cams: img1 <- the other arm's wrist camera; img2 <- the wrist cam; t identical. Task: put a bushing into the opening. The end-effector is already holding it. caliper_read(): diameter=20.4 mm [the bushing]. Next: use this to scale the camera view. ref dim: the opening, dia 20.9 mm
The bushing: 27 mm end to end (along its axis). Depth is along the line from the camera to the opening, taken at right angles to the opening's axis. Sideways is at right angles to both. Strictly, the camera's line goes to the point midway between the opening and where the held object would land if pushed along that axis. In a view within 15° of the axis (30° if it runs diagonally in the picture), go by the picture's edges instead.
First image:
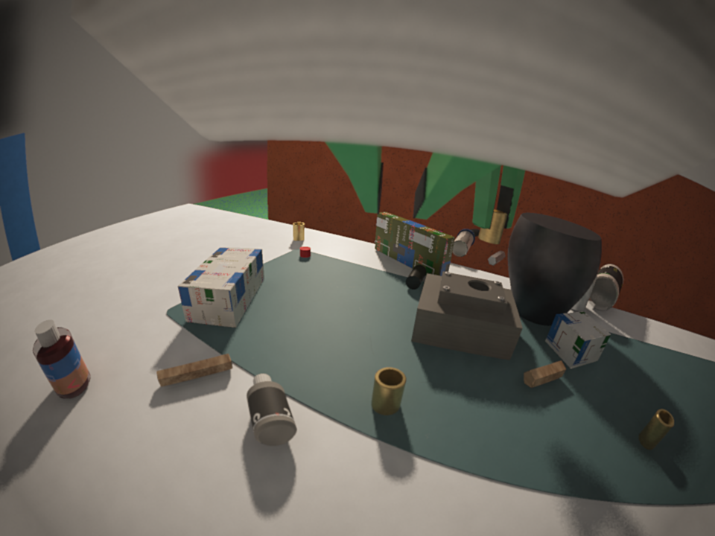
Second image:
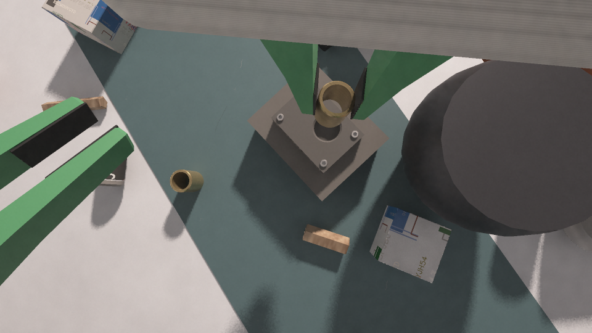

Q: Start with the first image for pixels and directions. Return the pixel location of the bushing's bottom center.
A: (489, 240)
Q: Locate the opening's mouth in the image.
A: (479, 285)
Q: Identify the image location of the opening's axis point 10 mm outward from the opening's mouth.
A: (482, 275)
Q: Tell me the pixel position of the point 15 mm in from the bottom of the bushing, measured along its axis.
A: (493, 224)
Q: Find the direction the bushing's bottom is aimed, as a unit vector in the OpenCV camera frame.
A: [-0.14, 0.92, 0.37]
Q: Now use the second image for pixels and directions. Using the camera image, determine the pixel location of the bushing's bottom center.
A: (329, 111)
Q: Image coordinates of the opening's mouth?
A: (327, 127)
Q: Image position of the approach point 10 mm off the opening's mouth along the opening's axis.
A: (327, 124)
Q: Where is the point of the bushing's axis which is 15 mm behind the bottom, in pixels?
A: (333, 105)
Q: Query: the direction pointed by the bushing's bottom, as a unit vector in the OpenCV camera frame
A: [-0.03, 0.06, 1.00]
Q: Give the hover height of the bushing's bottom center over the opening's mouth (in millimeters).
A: 45 mm
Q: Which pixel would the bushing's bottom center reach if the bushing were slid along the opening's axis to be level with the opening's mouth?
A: (326, 127)
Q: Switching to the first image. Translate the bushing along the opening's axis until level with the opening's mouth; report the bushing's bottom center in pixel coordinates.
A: (478, 285)
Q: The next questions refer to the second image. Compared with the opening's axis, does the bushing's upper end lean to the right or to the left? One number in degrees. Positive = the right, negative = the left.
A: 5
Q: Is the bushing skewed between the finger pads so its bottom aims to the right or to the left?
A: left
